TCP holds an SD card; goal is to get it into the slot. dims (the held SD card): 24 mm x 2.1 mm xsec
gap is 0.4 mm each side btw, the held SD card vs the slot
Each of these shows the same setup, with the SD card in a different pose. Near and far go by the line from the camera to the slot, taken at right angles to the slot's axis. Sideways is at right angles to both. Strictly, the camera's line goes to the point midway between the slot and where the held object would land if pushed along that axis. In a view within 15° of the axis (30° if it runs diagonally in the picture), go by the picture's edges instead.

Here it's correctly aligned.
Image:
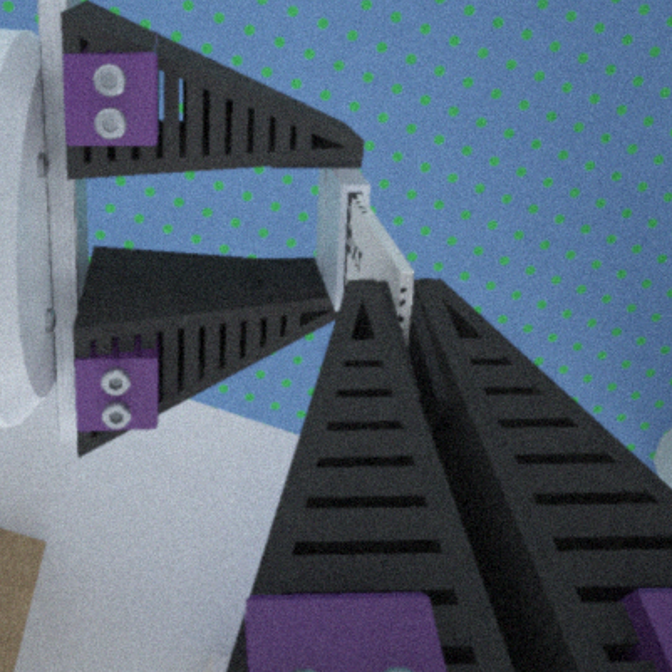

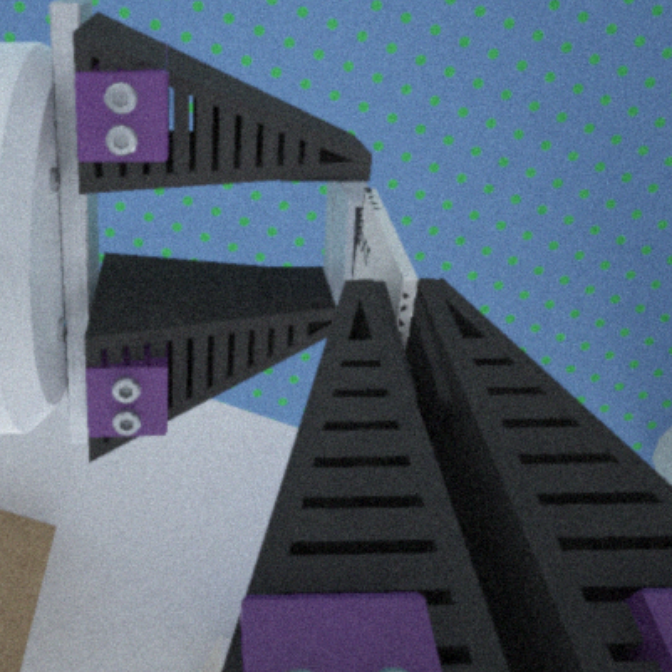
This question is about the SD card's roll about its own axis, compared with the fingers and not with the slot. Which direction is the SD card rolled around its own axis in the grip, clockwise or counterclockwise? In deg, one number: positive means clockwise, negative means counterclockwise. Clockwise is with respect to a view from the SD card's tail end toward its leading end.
3

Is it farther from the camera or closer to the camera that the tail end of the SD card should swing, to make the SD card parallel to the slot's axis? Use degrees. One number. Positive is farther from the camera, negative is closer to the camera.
-2

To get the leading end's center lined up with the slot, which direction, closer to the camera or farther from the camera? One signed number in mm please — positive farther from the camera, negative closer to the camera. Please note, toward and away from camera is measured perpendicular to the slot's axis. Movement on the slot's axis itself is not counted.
5

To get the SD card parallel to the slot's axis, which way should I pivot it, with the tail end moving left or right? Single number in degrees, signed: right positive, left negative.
4
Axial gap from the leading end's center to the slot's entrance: 1 mm

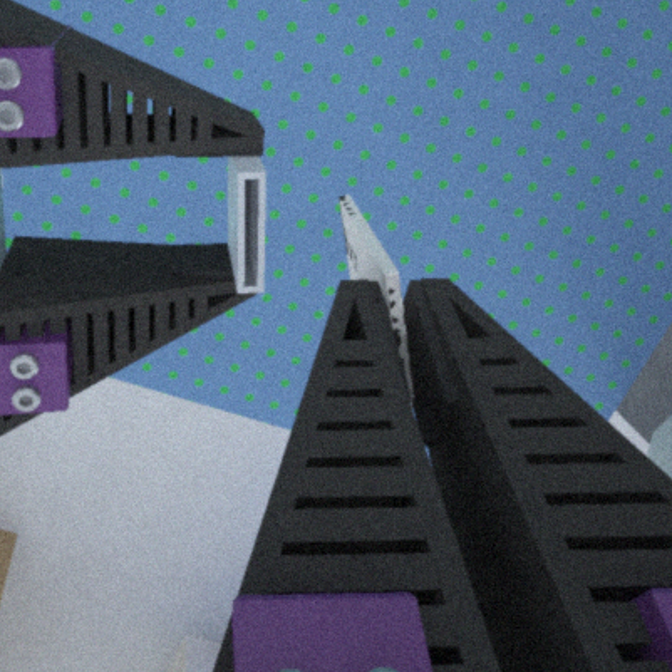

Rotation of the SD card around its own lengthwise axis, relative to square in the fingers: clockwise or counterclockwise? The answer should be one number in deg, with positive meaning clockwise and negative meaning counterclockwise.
-10

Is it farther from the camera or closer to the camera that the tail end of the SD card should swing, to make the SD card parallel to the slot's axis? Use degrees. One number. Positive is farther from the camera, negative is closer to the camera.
2

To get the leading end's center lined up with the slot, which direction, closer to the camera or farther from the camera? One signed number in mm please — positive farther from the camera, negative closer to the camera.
-8

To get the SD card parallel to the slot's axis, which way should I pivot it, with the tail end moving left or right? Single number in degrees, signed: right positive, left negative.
2
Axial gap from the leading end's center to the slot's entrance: 7 mm

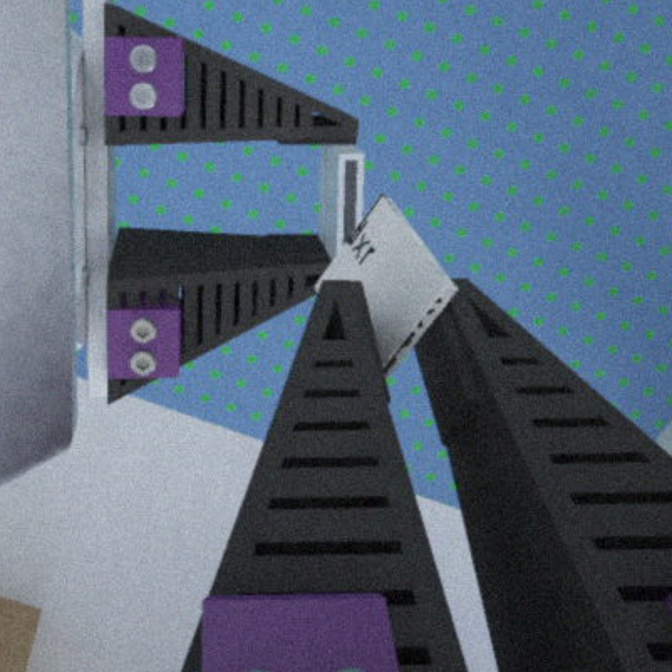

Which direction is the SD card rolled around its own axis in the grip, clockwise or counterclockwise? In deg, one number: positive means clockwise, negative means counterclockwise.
31

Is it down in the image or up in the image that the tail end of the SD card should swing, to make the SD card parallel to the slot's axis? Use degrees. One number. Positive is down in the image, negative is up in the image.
-9

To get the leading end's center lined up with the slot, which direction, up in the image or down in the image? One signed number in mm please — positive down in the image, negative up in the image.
0

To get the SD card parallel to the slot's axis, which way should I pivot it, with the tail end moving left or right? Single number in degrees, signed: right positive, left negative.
-2
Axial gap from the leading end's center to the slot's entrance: 20 mm

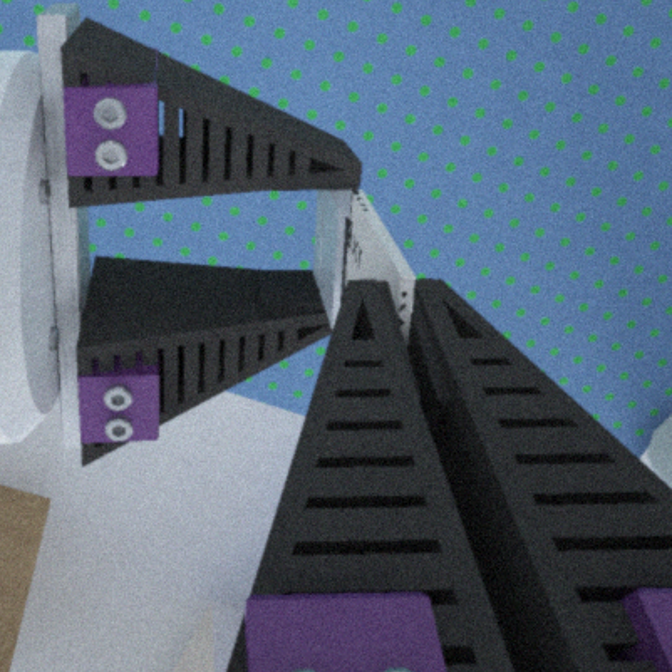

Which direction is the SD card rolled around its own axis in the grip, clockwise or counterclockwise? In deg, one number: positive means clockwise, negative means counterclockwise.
0

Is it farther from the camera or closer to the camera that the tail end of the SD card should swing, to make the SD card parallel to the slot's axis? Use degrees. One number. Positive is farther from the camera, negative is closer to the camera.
0

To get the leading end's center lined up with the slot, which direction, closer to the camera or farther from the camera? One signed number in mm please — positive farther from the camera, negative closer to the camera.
6

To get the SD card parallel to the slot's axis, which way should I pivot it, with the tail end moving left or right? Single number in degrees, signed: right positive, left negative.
0
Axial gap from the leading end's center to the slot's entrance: 1 mm

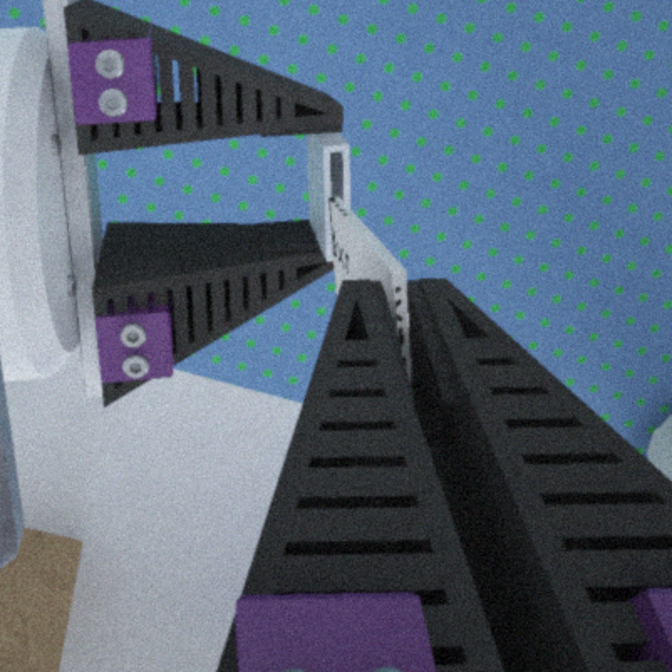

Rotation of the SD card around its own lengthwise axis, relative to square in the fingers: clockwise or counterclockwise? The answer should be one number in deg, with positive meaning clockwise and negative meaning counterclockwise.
-7

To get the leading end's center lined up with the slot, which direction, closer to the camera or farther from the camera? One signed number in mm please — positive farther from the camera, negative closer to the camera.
-2

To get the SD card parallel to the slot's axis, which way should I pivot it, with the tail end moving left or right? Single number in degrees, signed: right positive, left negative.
-6
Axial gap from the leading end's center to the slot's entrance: 16 mm
